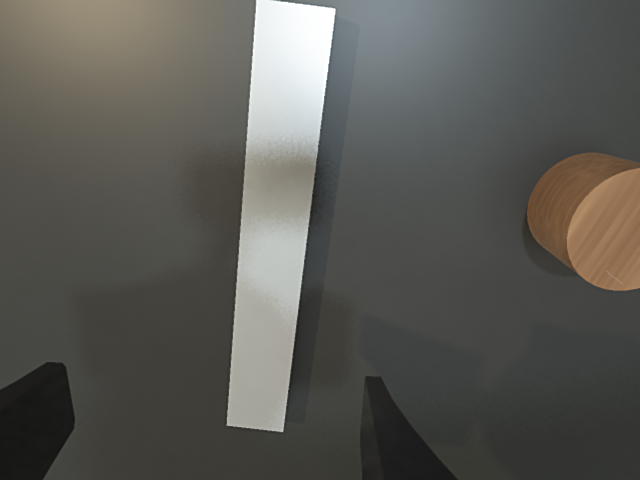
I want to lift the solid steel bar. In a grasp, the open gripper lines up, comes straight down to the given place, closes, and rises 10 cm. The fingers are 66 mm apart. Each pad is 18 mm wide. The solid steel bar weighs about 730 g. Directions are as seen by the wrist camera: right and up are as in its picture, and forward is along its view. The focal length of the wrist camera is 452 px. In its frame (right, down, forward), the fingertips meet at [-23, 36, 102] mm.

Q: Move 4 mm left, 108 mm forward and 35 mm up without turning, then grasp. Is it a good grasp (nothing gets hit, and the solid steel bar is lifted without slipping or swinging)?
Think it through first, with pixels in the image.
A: Open fingertips: [190, 239] and [332, 245]
Their height above the table: 6 mm
Way in: clear.
The fingers overlap it by 11 mm from their tips.
Width at the pads: 29 mm
Once gripped, the pads press on it head-on.
Weight: about 730 g
Center of mass: [274, 244], 1 mm horizontally from the middle of where it's gripped
The pads can hold that.
Answer: Yes.

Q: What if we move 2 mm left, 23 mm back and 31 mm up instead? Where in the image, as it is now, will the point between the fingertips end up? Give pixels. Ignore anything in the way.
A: [177, 267]

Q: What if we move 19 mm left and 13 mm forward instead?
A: [152, 382]

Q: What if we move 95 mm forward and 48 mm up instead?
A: [266, 213]

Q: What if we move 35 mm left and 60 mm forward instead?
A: [158, 340]
